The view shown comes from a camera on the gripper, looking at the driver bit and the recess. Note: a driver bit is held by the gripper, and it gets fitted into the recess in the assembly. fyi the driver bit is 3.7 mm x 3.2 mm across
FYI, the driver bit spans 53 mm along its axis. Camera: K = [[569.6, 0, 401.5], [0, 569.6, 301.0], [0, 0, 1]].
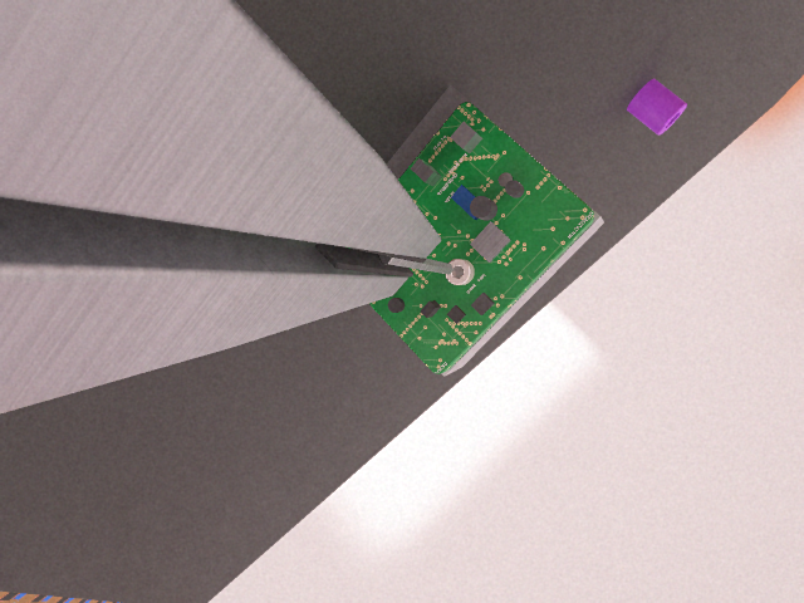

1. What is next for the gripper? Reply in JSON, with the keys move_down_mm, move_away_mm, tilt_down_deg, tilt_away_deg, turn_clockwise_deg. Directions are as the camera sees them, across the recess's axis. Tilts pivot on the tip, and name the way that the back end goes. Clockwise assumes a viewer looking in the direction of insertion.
{"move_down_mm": 0.8, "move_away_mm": -0.7, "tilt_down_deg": 2, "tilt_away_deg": 2, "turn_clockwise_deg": 8}
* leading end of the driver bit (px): (448, 269)
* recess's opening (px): (457, 271)
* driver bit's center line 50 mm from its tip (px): (389, 257)
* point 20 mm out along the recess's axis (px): (437, 271)
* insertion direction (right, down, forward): [0.38, -0.04, 0.92]
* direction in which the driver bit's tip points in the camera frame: [0.35, 0.00, 0.94]
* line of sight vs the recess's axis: 17°
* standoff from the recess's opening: 7.6 mm
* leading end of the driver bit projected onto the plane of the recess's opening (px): (455, 269)
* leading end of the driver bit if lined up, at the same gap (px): (450, 271)
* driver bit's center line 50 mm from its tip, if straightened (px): (382, 265)
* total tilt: 3°
